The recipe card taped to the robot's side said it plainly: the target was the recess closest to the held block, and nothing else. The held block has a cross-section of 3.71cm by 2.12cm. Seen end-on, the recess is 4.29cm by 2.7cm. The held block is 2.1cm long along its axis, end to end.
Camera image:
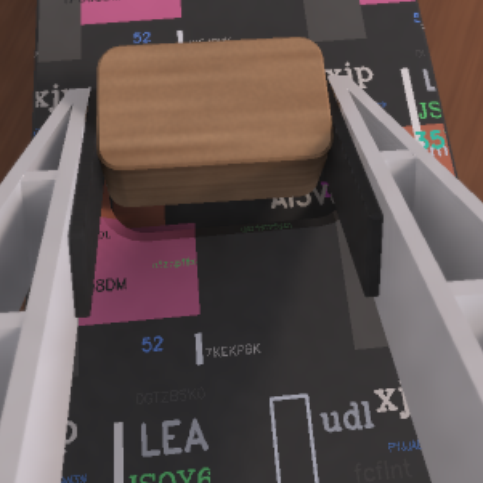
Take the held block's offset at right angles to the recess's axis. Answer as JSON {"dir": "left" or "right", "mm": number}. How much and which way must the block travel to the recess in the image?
{"dir": "right", "mm": 2.7}
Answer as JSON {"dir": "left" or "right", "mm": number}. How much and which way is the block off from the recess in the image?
{"dir": "left", "mm": 2.7}
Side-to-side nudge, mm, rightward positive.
2.7 mm
